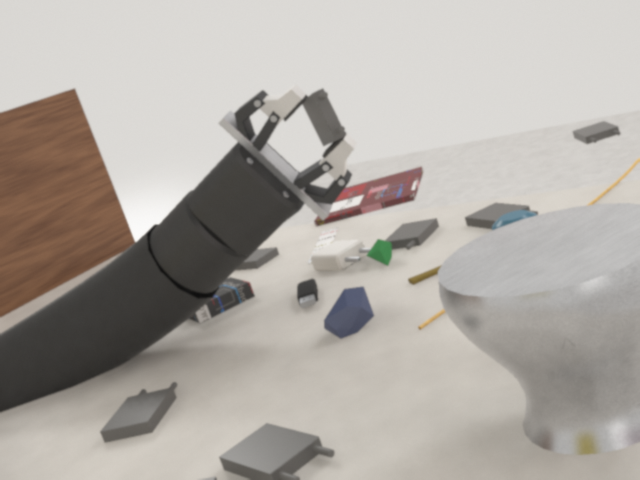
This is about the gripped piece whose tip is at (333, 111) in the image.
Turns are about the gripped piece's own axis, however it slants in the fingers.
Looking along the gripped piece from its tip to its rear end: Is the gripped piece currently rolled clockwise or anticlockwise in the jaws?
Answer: clockwise
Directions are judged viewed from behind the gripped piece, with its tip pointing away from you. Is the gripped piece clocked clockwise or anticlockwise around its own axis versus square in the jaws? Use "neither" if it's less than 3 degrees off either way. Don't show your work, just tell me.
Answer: anticlockwise
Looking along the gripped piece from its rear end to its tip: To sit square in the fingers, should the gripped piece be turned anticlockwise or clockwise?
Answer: clockwise
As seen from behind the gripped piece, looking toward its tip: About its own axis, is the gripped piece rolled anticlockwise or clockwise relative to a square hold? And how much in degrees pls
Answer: 21 degrees anticlockwise
